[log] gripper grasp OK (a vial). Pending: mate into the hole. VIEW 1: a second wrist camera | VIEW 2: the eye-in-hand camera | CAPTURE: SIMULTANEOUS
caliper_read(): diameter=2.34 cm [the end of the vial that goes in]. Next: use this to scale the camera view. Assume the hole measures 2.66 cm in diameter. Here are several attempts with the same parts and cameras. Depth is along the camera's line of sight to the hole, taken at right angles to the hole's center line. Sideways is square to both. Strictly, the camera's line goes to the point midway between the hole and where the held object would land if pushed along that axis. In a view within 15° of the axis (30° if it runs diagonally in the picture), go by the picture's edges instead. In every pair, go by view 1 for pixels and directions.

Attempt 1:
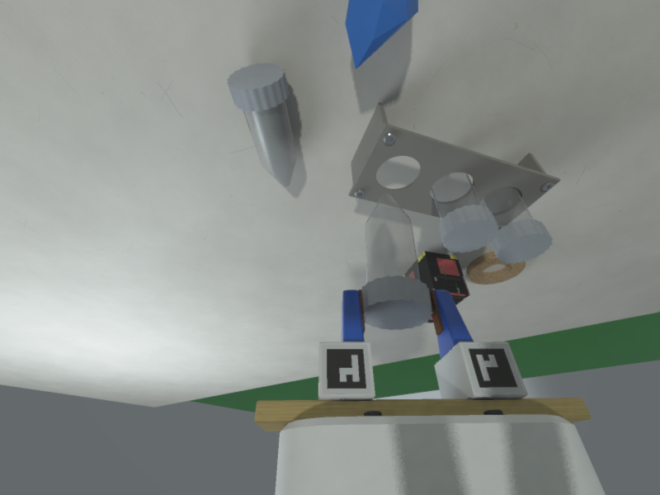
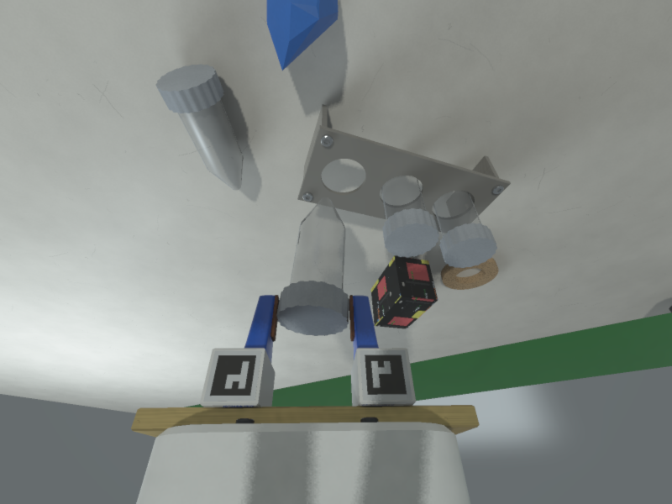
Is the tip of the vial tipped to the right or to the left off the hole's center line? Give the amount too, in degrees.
Right, 4°
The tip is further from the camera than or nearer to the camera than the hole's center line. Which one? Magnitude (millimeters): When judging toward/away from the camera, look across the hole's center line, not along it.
Nearer, 4.1 mm
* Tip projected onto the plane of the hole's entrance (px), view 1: x=381, y=173

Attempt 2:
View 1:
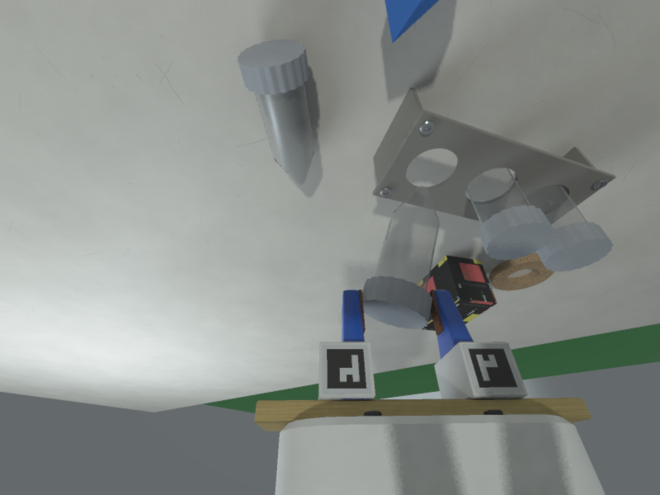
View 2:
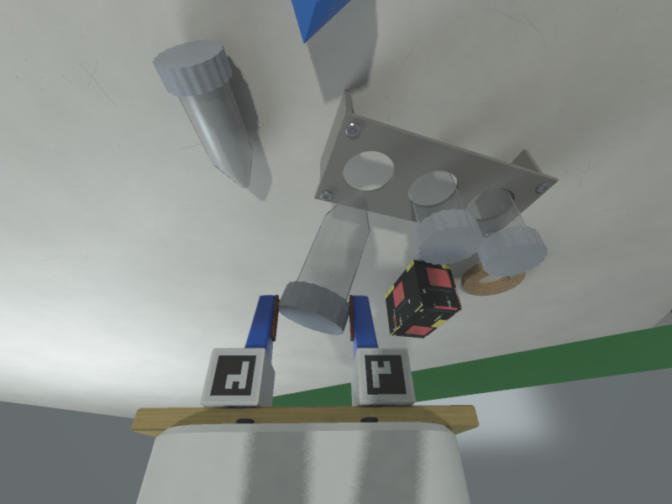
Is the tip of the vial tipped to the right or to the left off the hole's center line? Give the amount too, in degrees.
Right, 21°
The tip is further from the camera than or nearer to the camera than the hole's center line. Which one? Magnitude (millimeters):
Further, 3.4 mm
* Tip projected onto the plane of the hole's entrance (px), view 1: x=419, y=180

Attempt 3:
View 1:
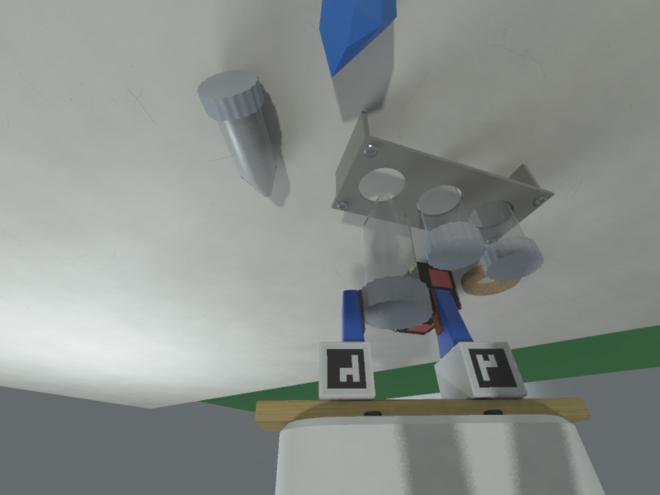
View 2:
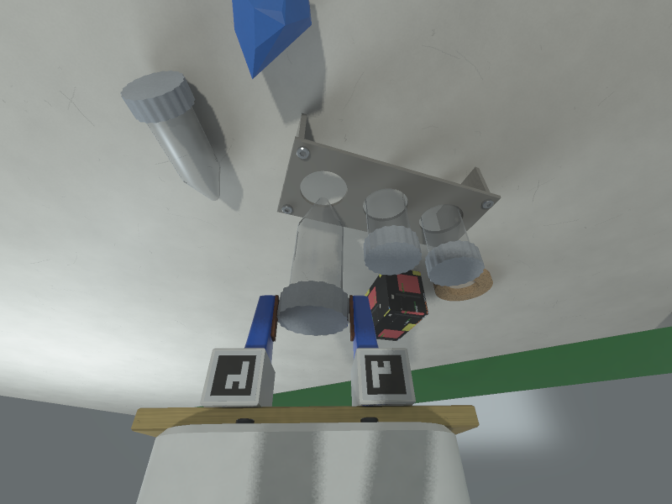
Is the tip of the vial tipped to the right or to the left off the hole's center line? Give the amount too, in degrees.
Right, 2°
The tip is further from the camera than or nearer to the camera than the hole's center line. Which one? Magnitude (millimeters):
Further, 0.7 mm
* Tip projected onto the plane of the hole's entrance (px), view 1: x=381, y=187

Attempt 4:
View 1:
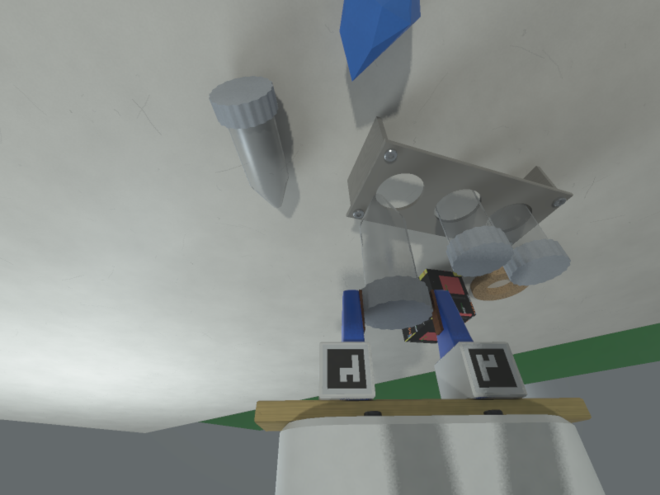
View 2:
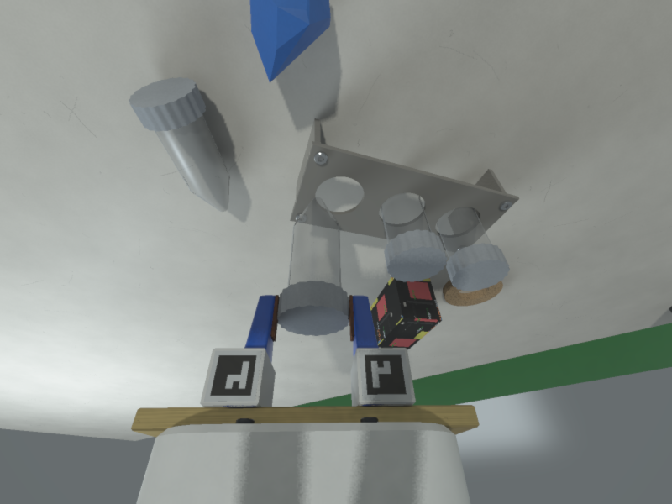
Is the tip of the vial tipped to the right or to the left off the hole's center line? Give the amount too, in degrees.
Right, 2°
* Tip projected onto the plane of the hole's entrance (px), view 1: x=377, y=197

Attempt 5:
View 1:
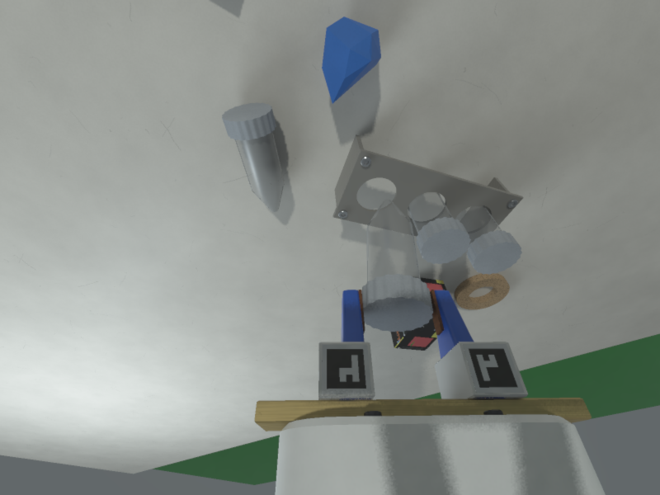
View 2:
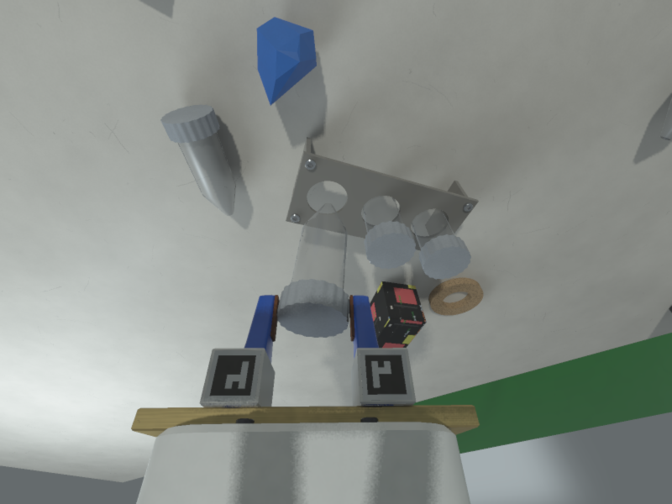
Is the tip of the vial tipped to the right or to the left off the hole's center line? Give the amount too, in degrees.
Right, 8°
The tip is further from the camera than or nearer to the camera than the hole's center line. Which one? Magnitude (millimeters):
Nearer, 11.9 mm
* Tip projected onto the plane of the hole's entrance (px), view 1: x=379, y=178

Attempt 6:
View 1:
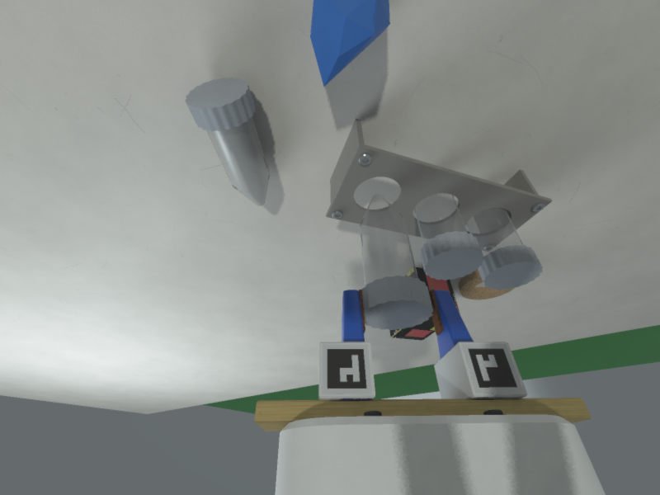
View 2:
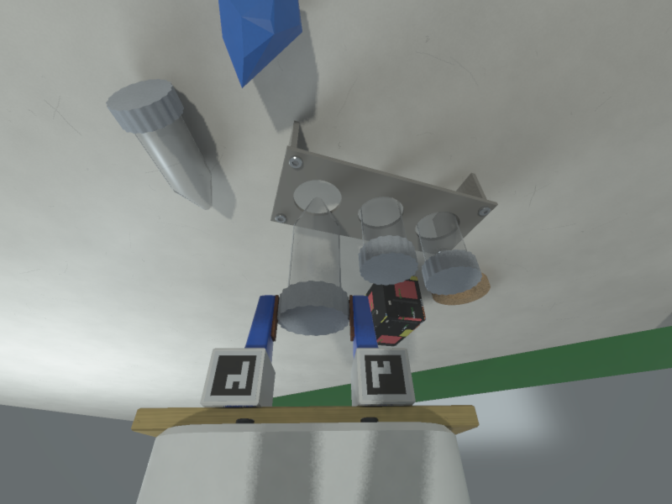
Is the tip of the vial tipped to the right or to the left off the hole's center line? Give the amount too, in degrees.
0°
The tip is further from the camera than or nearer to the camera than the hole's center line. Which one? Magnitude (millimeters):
0.0 mm
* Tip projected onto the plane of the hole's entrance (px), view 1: x=377, y=195
